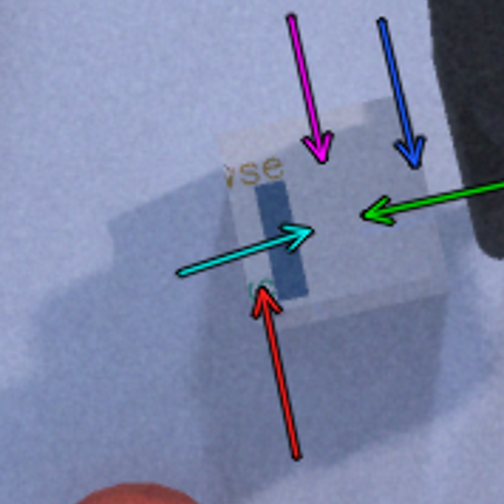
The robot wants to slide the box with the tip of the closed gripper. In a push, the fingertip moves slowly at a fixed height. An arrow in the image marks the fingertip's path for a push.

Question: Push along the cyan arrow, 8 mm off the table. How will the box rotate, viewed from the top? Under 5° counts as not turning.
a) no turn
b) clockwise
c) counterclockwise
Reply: a
